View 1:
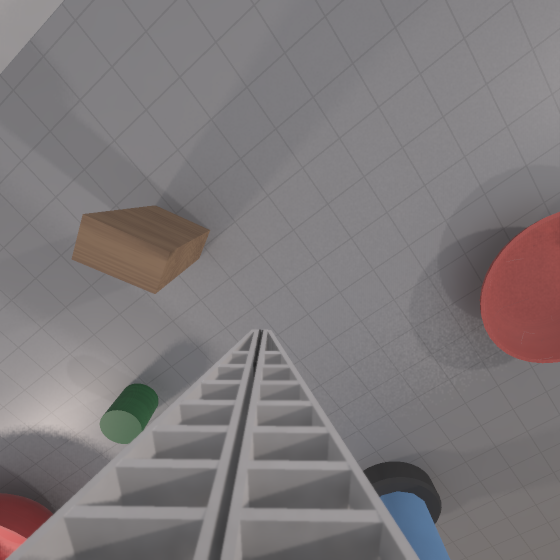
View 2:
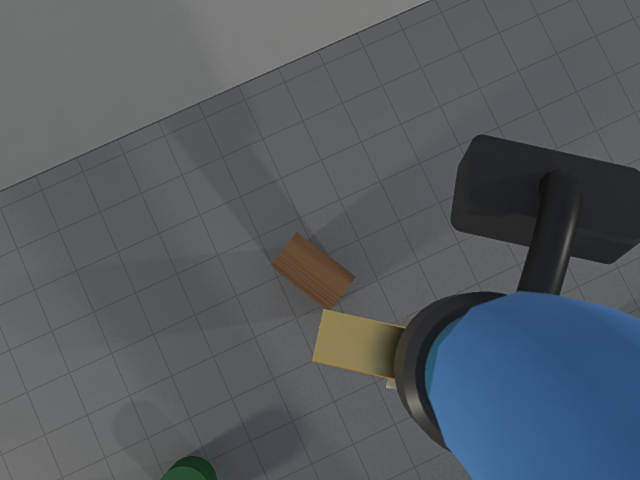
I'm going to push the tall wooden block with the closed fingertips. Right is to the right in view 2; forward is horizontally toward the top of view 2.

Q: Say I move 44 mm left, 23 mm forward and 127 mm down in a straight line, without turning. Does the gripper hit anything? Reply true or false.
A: true
